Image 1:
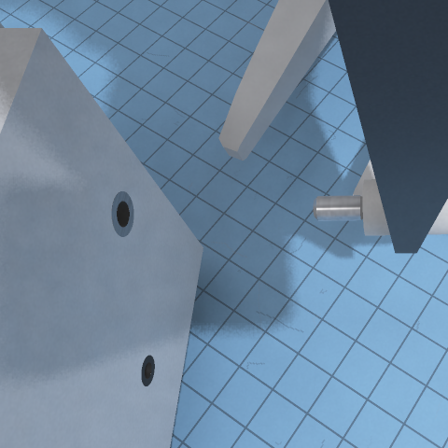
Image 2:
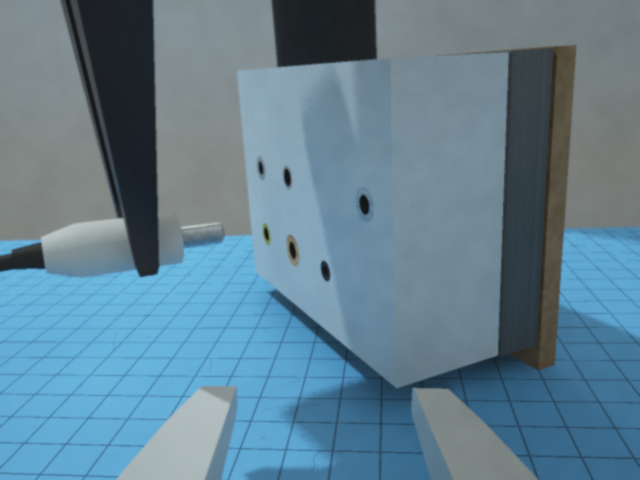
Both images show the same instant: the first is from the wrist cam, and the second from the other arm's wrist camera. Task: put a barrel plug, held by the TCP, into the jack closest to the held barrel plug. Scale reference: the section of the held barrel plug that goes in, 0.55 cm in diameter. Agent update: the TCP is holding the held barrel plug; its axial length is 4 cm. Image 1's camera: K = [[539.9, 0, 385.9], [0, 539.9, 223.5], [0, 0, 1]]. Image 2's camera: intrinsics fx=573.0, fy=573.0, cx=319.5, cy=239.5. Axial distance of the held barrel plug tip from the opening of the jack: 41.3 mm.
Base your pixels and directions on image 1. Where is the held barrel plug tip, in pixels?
(314, 208)
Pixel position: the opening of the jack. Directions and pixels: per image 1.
(123, 214)
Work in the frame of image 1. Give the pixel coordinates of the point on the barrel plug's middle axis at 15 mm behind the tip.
(383, 207)
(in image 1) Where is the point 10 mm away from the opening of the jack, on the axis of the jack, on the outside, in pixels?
(169, 214)
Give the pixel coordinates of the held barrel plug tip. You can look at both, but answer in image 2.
(222, 232)
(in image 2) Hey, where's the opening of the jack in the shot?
(364, 204)
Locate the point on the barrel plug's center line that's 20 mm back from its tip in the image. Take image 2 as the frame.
(138, 242)
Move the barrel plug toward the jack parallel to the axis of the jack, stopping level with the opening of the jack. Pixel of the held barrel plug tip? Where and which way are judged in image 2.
(367, 207)
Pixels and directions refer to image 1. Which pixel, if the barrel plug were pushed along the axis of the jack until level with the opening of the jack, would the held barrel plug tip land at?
(125, 208)
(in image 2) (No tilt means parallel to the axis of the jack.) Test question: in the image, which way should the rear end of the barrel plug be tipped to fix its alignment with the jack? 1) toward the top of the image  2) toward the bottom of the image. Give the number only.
2
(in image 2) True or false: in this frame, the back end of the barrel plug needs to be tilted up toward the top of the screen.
False
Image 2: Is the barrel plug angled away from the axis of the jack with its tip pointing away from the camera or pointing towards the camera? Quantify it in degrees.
1 degree away
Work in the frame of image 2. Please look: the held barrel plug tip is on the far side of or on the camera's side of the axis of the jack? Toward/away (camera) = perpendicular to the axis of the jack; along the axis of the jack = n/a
camera's side
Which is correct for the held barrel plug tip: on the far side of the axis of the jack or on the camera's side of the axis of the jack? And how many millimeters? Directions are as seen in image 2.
1 mm to the camera's side
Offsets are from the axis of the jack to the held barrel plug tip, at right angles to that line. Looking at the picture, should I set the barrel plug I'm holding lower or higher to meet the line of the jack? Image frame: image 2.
higher
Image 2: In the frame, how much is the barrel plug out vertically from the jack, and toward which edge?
1 mm, toward the bottom edge
